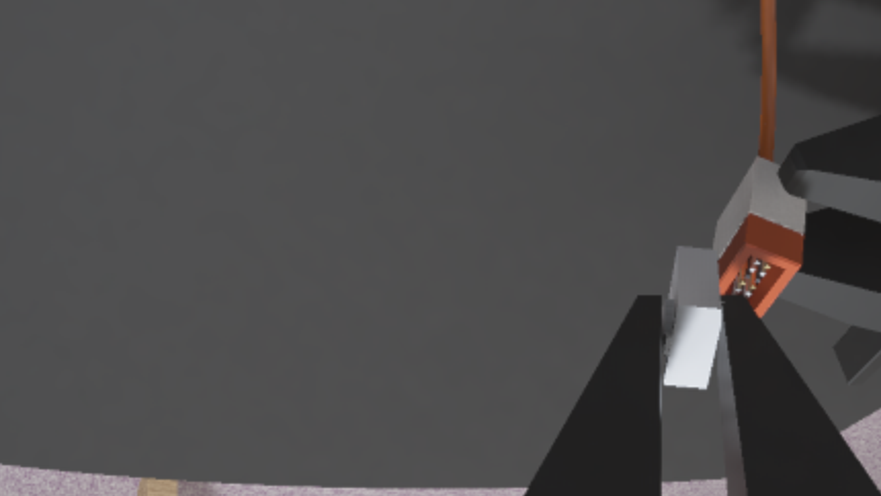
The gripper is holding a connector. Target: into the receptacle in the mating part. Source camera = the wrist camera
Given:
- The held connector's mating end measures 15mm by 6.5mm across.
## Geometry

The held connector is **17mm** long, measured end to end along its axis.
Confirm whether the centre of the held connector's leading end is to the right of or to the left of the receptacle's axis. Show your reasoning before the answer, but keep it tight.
Leading end at (690, 282), receptacle at (749, 288)
Gap along the axis ≈ 3.3 mm
Pushed straight in, it lands at (693, 268)
Its miss has a component of 58.9 px to the left
Scale that way ≈ 5.73 px/mm
Offset = 58.9 / 5.73 = 10.3 mm
Final answer: left
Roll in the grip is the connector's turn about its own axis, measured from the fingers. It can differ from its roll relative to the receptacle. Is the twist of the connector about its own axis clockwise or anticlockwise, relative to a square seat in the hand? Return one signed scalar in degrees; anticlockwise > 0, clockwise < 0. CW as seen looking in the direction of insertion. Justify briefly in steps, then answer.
Across its leading end, its midline runs from (671, 280) to (708, 284)
Square in the fingers, that would run from (671, 283) to (709, 282)
So it's rolled about 8° clockwise
Final answer: -8
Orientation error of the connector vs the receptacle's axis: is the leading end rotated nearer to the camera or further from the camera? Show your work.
Leading end at (690, 282)
10 mm back along its center line: (691, 320)
If it were straight, that would be at (680, 327)
The difference has a component of 7.8 px nearer to the camera
At about 3.89 px/mm, that's 7.8 / 3.89 = 2.0 mm
Its back end leans asin(2.0 / 10) = 12° that way, so its leading end points further from the camera
Final answer: further
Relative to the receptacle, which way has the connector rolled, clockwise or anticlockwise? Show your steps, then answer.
Across its leading end, its midline runs from (671, 280) to (708, 284)
Matched to the receptacle, that would run from (672, 277) to (707, 288)
So it's rolled about 14° anticlockwise
Final answer: anticlockwise
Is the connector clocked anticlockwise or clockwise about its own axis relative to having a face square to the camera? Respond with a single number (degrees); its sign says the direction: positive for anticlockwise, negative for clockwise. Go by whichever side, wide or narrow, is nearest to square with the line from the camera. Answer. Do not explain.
-11
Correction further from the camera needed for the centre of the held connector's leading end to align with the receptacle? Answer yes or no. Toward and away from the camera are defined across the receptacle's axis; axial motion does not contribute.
yes
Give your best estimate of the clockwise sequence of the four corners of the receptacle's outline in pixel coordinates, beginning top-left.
(750, 255), (786, 269), (748, 319), (715, 306)
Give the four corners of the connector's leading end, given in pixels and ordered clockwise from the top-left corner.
(677, 244), (716, 249), (702, 318), (665, 314)
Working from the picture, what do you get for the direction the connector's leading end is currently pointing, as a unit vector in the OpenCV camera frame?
[0.01, -0.55, 0.83]
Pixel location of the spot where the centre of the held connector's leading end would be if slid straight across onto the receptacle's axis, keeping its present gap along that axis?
(747, 302)
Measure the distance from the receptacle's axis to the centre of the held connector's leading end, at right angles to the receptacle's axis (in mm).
10.6 mm
